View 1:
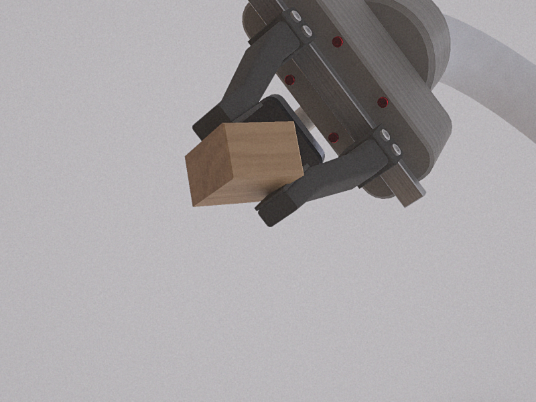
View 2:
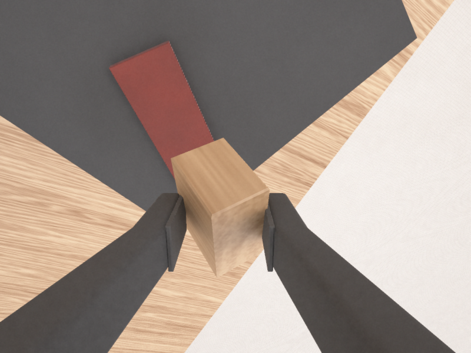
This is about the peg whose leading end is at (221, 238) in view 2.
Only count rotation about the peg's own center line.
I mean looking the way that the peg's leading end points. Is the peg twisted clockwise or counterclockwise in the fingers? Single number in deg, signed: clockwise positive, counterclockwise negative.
-31
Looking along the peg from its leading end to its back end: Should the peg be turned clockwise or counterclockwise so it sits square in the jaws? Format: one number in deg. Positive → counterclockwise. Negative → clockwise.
31
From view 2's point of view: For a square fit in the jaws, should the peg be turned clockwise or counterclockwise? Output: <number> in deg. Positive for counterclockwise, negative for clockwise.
-31
